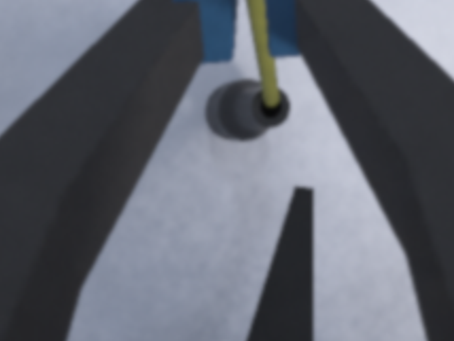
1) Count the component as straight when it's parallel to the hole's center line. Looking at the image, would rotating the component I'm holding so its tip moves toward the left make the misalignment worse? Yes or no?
No

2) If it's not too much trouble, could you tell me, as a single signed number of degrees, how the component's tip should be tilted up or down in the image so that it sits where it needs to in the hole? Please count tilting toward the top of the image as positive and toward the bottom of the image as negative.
+11°

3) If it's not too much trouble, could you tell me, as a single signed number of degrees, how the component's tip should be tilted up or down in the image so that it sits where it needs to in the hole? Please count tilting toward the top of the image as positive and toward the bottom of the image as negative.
+11°

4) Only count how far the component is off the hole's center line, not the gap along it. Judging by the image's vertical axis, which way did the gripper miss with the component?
Up

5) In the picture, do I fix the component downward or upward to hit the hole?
Fix it downward in the picture.

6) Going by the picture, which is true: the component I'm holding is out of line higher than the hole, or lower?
higher
